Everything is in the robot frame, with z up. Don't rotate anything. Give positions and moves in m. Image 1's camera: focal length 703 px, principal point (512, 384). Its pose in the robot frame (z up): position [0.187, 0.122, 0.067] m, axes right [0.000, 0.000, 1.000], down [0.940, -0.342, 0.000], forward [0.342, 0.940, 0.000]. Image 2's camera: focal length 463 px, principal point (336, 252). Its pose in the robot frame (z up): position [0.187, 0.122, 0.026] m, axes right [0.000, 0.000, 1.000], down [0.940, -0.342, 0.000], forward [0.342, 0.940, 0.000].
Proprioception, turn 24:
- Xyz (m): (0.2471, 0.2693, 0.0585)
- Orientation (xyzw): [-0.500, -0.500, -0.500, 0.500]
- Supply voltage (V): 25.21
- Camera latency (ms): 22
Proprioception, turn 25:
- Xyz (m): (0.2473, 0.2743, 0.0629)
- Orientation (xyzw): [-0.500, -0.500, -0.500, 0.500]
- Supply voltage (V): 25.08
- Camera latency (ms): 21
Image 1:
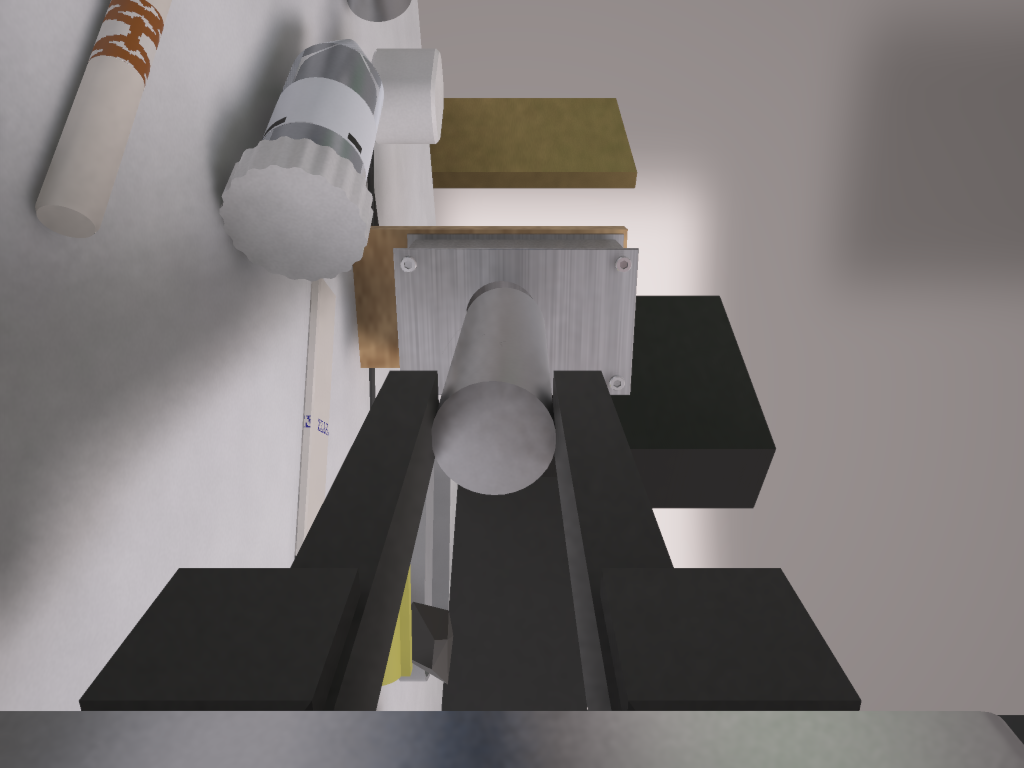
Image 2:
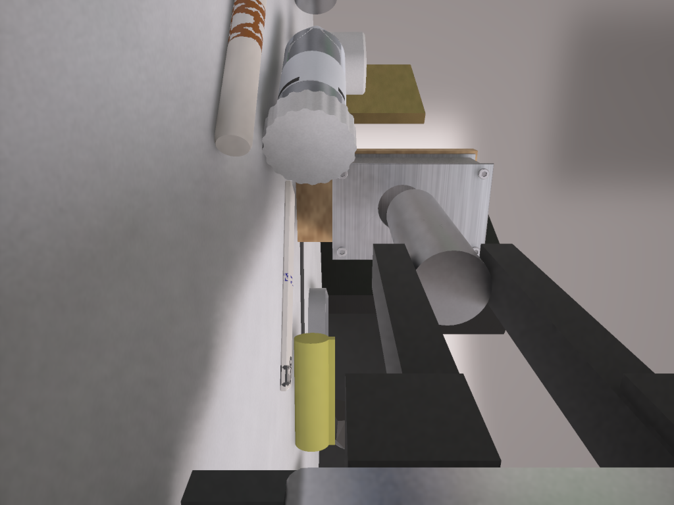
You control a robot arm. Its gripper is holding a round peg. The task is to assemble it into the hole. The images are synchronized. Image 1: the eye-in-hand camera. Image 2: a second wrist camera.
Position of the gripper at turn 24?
(0.2471, 0.2693, 0.0585)
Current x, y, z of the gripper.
(0.2473, 0.2743, 0.0629)
